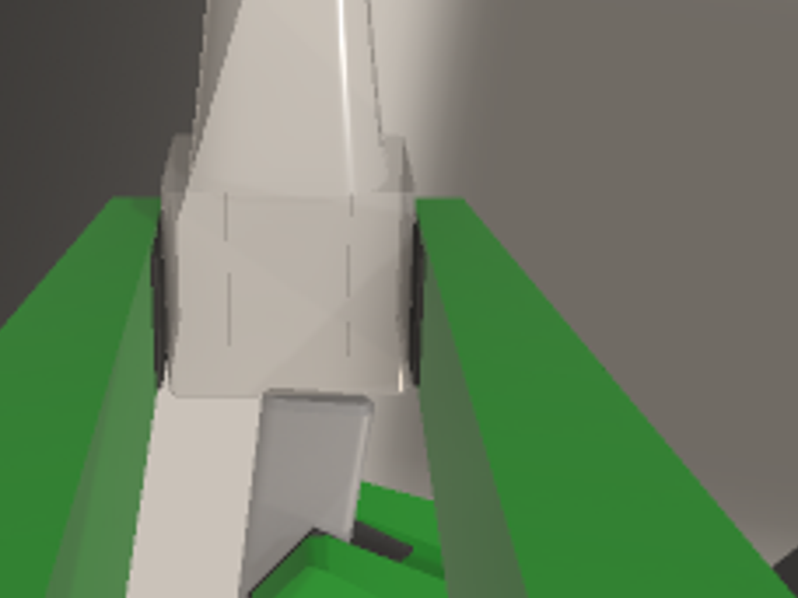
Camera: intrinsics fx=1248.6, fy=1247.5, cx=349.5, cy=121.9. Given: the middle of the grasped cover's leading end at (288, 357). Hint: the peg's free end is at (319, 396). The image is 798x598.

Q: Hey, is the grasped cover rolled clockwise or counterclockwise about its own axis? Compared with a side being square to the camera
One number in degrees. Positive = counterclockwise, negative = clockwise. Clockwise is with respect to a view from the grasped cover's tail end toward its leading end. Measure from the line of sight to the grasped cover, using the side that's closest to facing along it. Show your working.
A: Across its leading end, its midline runs from (174, 358) to (401, 356)
Square to the camera, that would run from (174, 358) to (401, 356)
So it's rolled about 0°
Final answer: 0
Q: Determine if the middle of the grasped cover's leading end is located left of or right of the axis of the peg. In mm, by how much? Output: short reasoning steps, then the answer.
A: Leading end at (288, 357), peg at (319, 396)
Gap along the axis ≈ 4.9 mm
Pushed straight on, it lands at (283, 392)
Its miss has a component of 35.9 px left
Scale that way ≈ 9.57 px/mm
Offset = 35.9 / 9.57 = 3.8 mm
Final answer: Left, 3.8 mm
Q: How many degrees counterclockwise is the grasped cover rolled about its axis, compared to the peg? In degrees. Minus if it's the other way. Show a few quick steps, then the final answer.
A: Across its leading end, its midline runs from (174, 358) to (401, 356)
Matched to the peg, that would run from (174, 358) to (401, 356)
So it's rolled about 0°
Final answer: 0
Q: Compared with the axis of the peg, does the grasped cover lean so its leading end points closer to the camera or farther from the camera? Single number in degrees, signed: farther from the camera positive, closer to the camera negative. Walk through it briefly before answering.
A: If it were straight, the grasped cover would be seen about 49° from end-on
It's seen about 59° from end-on
Its tail end leans 59 - 49 = 10° farther from the camera, so its leading end points closer to the camera
Final answer: -10
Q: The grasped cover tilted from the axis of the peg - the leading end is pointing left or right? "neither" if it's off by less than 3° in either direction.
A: Right
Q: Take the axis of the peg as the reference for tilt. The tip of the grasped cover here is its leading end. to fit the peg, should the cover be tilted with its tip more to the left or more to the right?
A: left
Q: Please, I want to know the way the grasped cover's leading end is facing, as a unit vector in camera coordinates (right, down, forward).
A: [-0.02, 0.94, 0.35]
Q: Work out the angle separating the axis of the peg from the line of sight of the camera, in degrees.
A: 47°
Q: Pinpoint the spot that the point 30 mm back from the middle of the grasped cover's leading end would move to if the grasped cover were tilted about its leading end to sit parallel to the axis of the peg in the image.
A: (321, 105)
